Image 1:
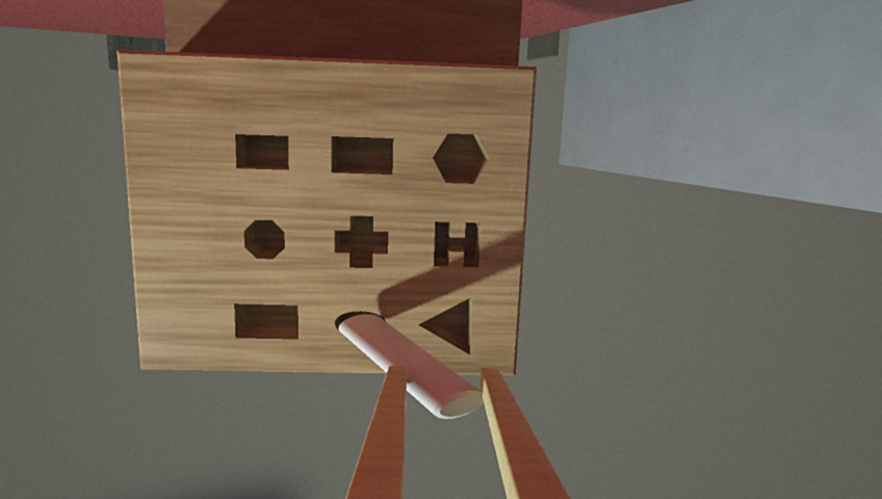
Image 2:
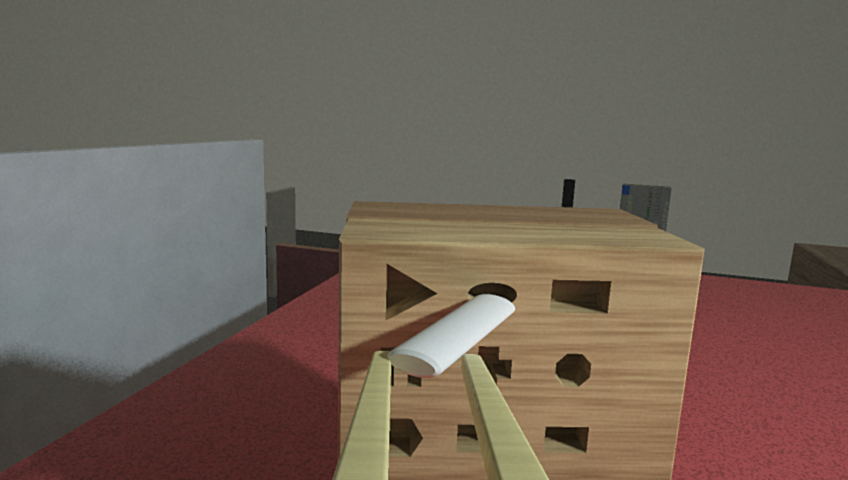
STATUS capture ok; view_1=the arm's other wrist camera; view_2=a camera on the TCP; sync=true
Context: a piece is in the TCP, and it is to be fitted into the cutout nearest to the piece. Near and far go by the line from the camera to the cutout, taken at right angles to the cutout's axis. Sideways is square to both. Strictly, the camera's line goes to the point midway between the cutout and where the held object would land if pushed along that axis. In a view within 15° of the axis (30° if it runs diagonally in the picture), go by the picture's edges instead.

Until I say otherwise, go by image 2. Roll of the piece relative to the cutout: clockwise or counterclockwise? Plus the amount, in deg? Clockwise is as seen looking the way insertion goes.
clockwise, 1°
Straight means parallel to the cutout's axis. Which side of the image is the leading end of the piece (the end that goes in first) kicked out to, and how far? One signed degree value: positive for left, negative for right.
-25°
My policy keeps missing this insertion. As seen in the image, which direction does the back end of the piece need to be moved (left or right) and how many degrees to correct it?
Right, 25 degrees
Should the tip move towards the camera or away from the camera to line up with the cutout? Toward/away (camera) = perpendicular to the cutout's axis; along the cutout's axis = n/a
towards
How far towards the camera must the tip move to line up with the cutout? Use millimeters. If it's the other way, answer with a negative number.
1.4
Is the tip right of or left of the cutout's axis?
left
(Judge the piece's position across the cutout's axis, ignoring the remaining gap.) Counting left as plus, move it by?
-0.8 mm
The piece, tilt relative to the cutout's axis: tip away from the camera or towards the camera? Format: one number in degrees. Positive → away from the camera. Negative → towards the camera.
17
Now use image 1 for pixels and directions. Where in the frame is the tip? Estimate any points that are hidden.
(359, 323)
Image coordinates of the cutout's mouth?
(360, 323)
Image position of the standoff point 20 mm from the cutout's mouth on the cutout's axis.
(354, 348)
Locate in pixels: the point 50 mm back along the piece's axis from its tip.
(451, 396)
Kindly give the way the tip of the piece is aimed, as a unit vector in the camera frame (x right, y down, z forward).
[-0.53, -0.22, 0.82]
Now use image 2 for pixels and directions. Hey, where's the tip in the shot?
(494, 304)
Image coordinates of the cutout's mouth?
(492, 294)
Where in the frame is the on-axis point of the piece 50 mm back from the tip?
(421, 357)
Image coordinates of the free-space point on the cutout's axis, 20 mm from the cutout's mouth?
(504, 317)
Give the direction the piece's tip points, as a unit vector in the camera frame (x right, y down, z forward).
[0.46, -0.14, 0.88]
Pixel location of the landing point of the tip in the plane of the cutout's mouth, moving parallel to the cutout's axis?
(492, 299)
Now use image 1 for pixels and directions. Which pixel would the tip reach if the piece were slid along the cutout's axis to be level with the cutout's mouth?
(360, 318)
